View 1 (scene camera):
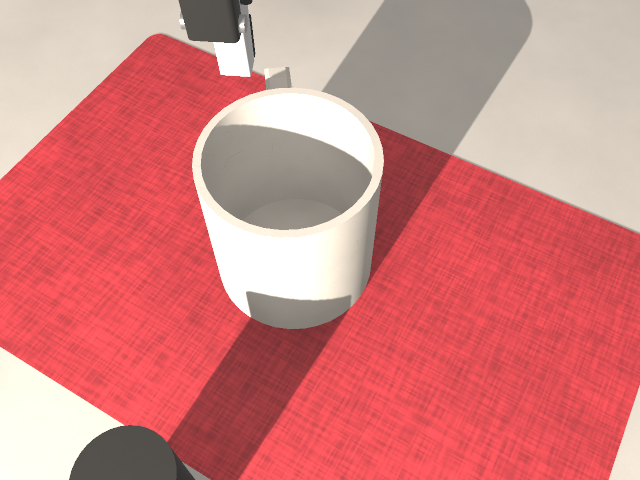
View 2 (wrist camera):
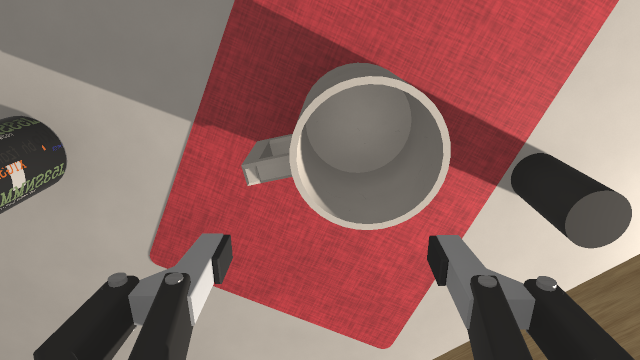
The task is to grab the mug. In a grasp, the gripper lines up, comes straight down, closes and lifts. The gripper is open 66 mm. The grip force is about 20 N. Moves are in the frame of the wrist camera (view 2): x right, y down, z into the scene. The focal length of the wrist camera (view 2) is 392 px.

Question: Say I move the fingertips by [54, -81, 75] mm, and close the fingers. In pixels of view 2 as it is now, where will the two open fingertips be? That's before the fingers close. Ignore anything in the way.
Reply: [365, 69] and [491, 69]

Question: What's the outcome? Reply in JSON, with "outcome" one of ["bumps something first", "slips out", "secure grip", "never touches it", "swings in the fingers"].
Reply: {"outcome": "bumps something first"}
